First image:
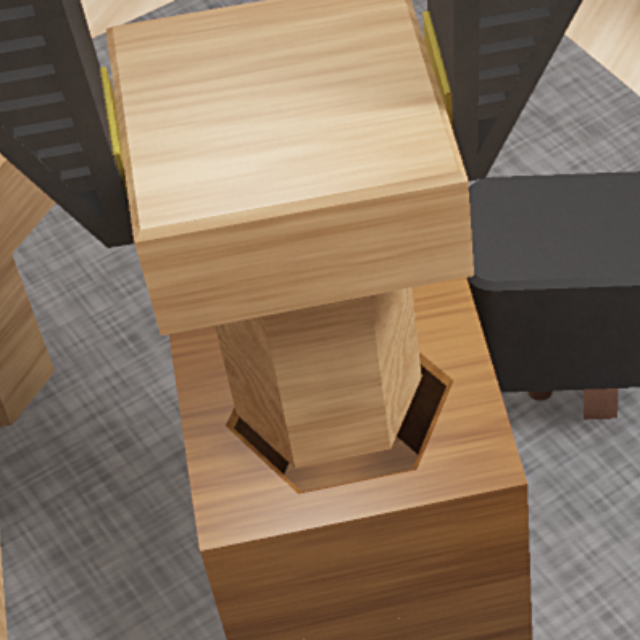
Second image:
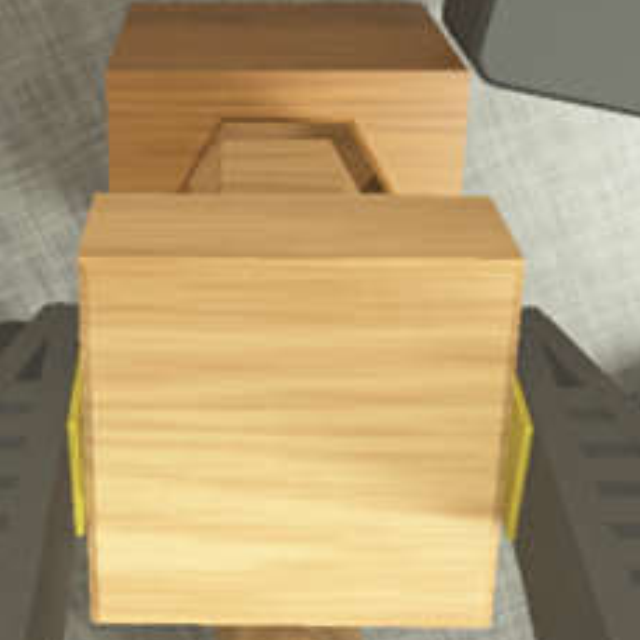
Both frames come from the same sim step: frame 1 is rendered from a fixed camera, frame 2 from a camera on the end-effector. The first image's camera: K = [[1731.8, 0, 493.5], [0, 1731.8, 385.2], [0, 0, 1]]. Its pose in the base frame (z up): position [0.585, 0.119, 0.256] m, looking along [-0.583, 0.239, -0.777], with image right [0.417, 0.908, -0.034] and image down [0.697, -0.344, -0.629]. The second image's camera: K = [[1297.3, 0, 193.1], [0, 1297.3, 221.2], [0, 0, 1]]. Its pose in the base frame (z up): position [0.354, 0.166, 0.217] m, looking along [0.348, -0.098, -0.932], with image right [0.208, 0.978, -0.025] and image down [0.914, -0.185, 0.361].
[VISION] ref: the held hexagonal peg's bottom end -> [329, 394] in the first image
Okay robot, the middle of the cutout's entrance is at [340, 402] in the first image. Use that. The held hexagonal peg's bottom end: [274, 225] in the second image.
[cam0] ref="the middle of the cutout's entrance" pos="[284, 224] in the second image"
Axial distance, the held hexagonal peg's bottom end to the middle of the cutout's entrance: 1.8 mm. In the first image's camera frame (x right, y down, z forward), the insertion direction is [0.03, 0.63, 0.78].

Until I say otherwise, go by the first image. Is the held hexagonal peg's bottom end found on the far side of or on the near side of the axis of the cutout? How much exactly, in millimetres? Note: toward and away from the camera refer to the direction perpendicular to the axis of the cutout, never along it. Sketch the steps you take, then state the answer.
The first image: tip at [329, 394], cutout at [340, 402]
The second image: tip at [274, 225], cutout at [284, 224]
Let g be the gap along the axis, d the offset away from the first image's camera, and s the offset to the right in the first image
s ≈ -1.5 mm
In the first image it looks 1.5 mm out along the axis: 0.63 g + 0.78 d = 1.5
In the second image it looks 0.1 mm out along the axis: 0.36 g - 0.92 d + 0.15 s = 0.1
Solving: g = 1.9 mm, d = 0.4 mm
Answer: 0.4 mm to the far side
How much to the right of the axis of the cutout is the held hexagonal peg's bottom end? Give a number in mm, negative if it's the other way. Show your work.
Tip at [329, 394], cutout at [340, 402]
Gap along the axis ≈ 1.8 mm
Pushed straight in, it lands at [330, 402]
Its miss has a component of 9.5 px left
Scale that way ≈ 6.49 px/mm
Offset = 9.5 / 6.49 = 1.5 mm
Answer: -1.5
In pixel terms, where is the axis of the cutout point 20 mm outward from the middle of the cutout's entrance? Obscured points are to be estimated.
[326, 317]
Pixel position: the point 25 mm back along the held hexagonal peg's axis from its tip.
[310, 285]
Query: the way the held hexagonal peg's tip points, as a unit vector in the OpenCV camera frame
[0.03, 0.63, 0.78]
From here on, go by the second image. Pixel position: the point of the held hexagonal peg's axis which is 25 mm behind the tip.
[281, 301]
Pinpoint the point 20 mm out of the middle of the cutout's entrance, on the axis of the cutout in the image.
[290, 281]
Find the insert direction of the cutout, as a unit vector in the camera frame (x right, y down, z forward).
[0.03, -0.36, 0.93]
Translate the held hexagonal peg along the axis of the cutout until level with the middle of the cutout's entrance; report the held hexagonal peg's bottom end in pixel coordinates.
[273, 221]
